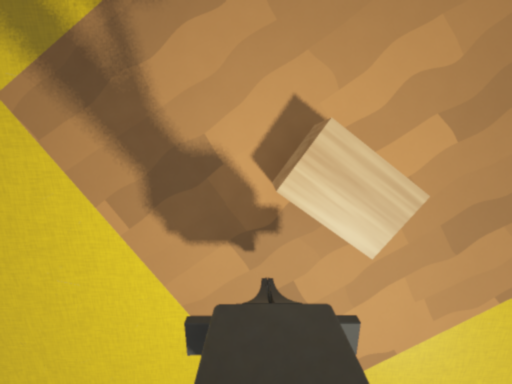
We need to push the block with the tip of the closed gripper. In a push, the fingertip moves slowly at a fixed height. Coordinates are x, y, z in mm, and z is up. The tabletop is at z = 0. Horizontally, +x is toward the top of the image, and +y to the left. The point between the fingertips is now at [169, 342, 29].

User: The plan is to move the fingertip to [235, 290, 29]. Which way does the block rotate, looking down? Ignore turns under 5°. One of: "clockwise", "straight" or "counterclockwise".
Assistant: straight
